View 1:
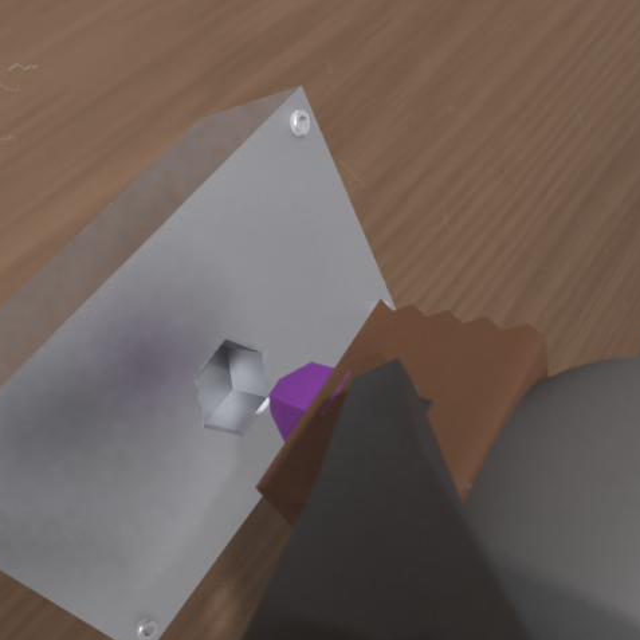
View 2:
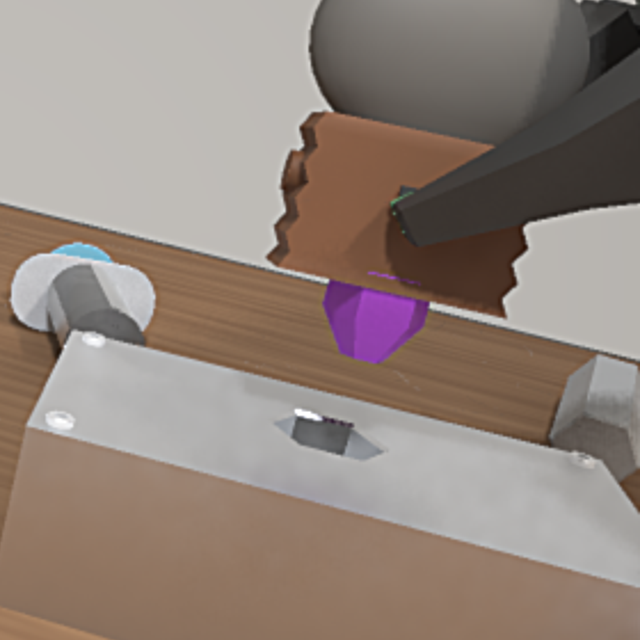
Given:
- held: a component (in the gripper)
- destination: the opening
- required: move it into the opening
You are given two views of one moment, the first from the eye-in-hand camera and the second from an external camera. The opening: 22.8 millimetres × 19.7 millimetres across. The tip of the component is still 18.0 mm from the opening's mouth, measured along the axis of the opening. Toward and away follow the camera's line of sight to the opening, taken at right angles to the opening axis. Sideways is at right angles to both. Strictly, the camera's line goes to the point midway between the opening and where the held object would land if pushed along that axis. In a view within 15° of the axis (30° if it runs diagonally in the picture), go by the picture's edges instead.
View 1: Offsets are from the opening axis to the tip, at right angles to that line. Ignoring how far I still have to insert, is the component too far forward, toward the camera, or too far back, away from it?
It's too far forward.
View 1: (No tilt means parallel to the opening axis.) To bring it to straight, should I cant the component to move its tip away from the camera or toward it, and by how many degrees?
Tip away from the camera, 7°
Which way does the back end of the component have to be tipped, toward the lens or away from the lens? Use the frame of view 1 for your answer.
Toward the lens
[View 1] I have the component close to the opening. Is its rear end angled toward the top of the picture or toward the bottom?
Bottom
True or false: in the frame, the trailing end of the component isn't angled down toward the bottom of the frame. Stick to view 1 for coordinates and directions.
False
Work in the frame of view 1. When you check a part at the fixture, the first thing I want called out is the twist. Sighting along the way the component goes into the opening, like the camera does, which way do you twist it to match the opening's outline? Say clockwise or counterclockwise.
clockwise
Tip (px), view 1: x=281, y=396
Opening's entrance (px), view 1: x=235, y=387
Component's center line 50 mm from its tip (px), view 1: x=528, y=480
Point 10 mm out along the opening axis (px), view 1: x=264, y=394
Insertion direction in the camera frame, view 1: [-0.68, -0.21, 0.71]
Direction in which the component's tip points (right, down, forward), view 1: [-0.73, -0.30, 0.61]
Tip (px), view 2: x=360, y=357
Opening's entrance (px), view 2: x=328, y=434
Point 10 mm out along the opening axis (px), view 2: x=341, y=389
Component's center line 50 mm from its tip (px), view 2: x=430, y=107
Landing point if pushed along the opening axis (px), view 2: x=336, y=440
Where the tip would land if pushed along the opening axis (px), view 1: x=226, y=384
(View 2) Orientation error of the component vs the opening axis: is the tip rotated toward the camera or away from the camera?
Toward
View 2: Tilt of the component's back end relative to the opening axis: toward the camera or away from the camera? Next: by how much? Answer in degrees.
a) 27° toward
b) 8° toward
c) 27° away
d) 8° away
d
